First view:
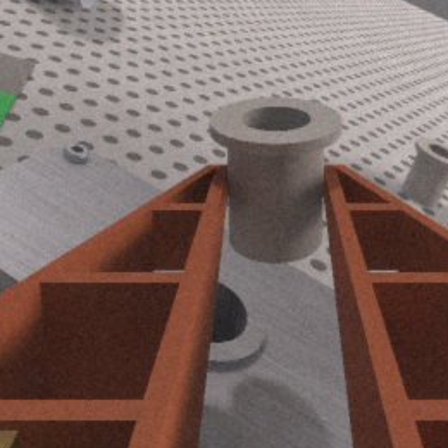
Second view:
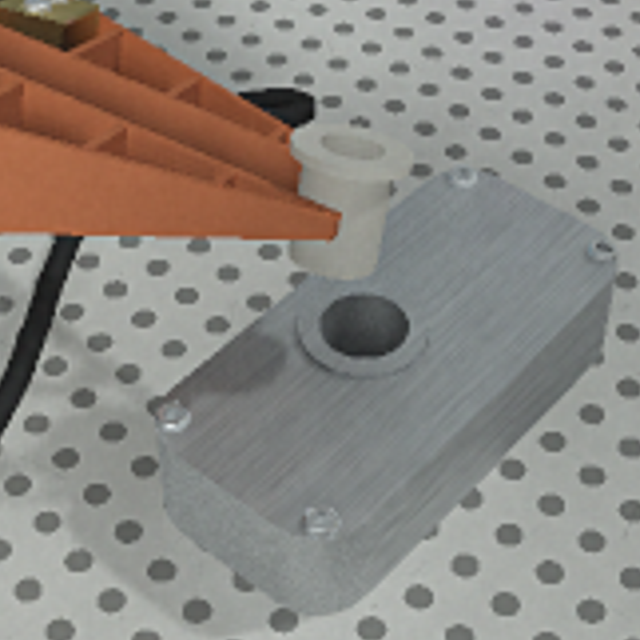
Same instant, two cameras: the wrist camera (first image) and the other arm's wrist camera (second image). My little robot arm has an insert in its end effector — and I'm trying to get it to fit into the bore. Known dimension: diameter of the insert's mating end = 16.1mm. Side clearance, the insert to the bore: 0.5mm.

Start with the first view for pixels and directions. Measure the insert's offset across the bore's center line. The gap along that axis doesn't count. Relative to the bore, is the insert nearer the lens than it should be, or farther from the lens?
Nearer
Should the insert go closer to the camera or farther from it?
Farther
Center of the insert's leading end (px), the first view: (275, 236)
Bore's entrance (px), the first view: (204, 306)
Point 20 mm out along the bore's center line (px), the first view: (241, 217)
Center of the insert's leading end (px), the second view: (331, 258)
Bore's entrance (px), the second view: (364, 325)
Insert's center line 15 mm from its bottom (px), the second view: (346, 181)
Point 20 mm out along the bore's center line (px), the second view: (367, 248)
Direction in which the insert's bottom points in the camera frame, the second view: [-0.15, 0.90, 0.40]
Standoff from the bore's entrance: 21.3 mm
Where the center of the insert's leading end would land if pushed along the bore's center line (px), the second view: (330, 341)
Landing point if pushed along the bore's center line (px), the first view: (233, 334)
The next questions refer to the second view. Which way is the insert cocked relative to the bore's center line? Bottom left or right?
Left
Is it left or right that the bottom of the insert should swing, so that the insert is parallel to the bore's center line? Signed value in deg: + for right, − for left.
9
